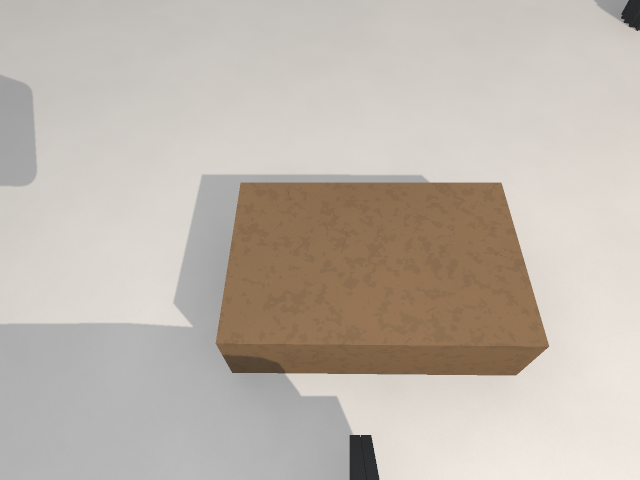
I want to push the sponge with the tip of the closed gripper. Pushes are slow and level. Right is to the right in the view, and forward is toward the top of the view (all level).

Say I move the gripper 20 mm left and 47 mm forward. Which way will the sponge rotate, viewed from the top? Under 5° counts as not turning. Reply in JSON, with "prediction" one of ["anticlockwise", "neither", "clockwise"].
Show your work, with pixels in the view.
The push goes from [360, 465] to [298, 320].
In the view, it goes mostly up.
The center of mass is at [371, 274]. Projected to the push's height, it's at [370, 282].
The push's line passes left of the center of mass.
Pushing up, left of the center of mass, turns it clockwise.
Answer: {"prediction": "clockwise"}

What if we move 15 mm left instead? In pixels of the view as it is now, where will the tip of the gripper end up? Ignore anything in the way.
[310, 465]

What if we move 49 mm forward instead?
[353, 315]

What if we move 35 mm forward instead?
[354, 351]
